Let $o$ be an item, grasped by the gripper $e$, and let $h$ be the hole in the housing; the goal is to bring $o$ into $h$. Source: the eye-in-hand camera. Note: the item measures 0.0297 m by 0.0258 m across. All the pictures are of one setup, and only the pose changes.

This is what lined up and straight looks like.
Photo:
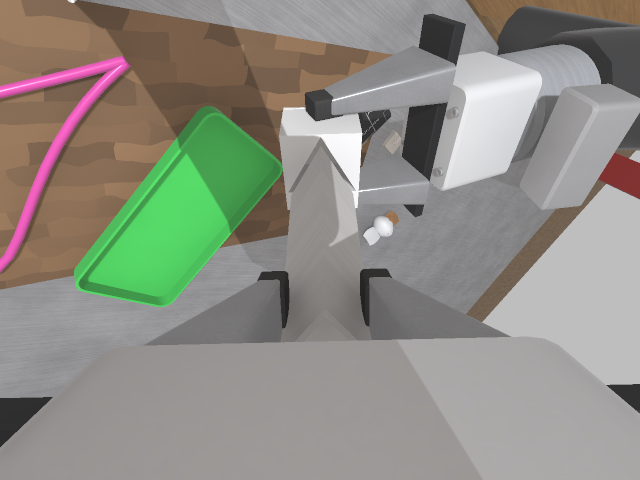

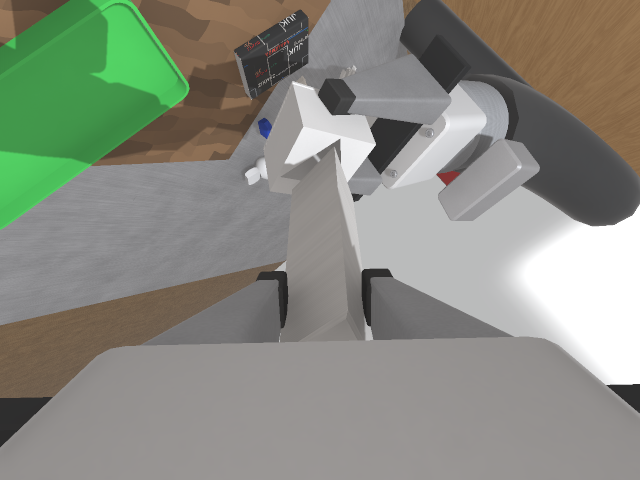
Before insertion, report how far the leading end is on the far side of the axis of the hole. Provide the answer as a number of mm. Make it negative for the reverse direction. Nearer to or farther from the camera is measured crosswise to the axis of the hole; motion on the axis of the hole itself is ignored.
3
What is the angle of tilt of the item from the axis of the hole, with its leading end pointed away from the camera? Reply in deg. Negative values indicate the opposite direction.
18
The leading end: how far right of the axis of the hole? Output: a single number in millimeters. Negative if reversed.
1
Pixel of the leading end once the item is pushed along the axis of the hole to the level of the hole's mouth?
[324, 171]
